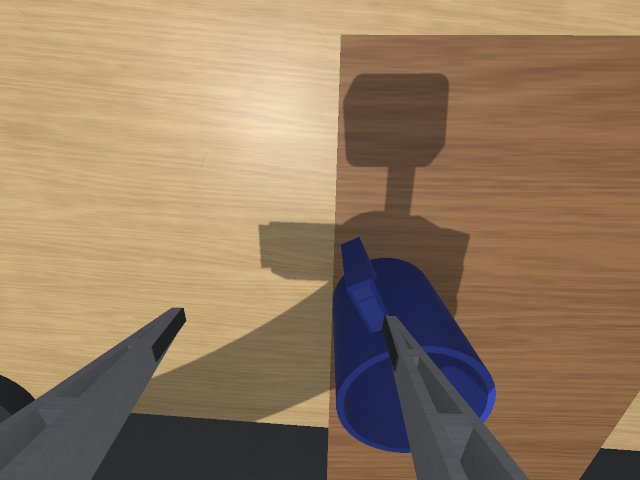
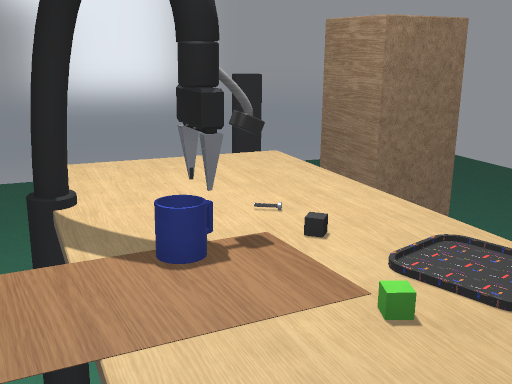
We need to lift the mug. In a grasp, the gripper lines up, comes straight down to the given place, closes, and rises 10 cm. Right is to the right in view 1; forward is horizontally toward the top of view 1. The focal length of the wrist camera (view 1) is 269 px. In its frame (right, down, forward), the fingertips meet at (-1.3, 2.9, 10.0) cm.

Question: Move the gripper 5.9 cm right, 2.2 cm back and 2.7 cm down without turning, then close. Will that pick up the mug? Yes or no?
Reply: Yes

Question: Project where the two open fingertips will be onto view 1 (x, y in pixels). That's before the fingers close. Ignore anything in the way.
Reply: (337, 317) and (488, 323)
